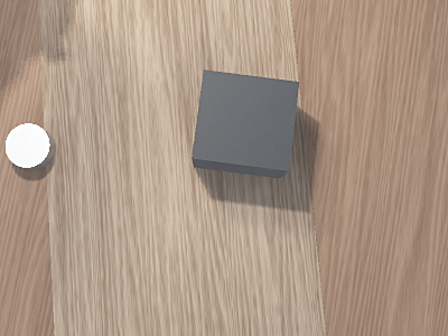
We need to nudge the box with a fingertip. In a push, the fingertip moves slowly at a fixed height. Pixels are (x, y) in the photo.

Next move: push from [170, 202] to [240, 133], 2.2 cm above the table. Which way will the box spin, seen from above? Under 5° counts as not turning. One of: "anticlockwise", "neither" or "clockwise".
clockwise
